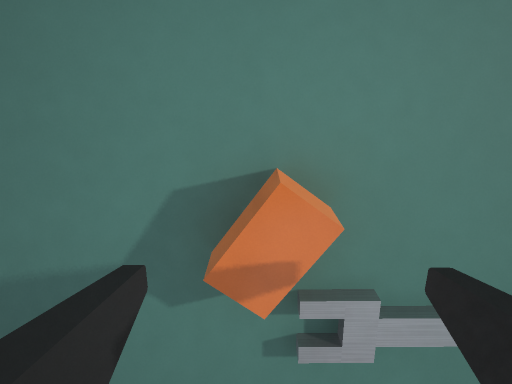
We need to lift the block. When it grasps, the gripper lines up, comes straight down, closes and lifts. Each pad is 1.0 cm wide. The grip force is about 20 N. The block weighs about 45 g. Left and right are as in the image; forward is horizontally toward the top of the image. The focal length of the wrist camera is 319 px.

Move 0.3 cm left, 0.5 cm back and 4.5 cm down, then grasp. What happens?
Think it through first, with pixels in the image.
Open fingertips: [172, 235] and [372, 237]
Their height above the table: 0.7 cm
Way in: clear.
The fingers overlap it by 2.0 cm from their tips.
Width at the pads: 5.2 cm
Once gripped, the pads press on it about 5° from head-on.
Weight: about 45 g
Center of mass: [270, 241], 0.0 cm horizontally from the middle of where it's gripped
The pads can hold that.
Answer: It's held firmly, and lifts cleanly.
